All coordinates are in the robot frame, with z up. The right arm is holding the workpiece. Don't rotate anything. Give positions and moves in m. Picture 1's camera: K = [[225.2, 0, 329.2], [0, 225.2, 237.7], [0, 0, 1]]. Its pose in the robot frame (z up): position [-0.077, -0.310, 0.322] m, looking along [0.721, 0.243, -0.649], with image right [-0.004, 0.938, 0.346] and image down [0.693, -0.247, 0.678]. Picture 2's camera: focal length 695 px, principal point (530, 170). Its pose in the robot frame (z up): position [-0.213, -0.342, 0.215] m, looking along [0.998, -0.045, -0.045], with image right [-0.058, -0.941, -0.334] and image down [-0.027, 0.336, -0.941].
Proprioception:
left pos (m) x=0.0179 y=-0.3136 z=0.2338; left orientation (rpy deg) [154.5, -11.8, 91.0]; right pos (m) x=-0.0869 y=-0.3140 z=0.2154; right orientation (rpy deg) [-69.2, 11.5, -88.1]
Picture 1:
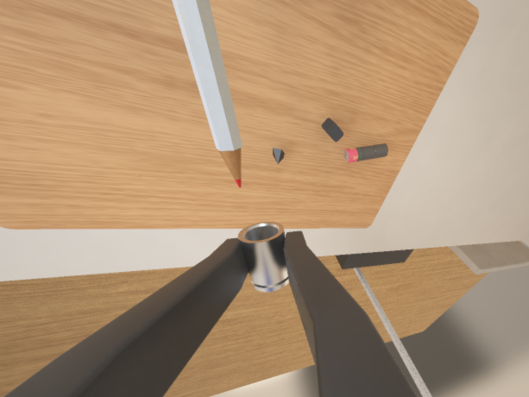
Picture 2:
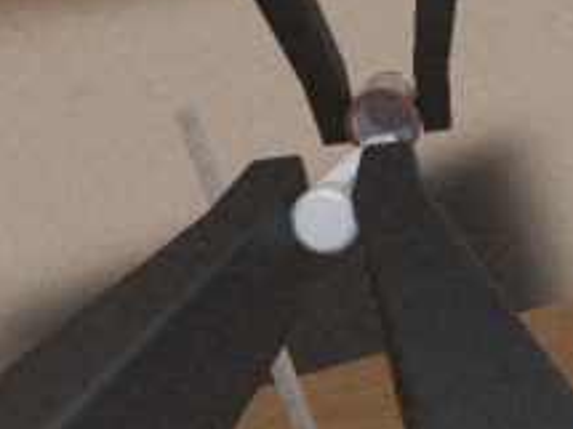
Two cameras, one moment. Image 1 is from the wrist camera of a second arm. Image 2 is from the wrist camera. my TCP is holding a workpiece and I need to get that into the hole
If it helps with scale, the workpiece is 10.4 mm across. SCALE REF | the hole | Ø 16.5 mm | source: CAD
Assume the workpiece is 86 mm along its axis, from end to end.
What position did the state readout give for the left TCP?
x=0.0179 y=-0.3136 z=0.2338
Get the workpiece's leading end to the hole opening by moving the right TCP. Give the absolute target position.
x=-0.0648 y=-0.3103 z=0.2231
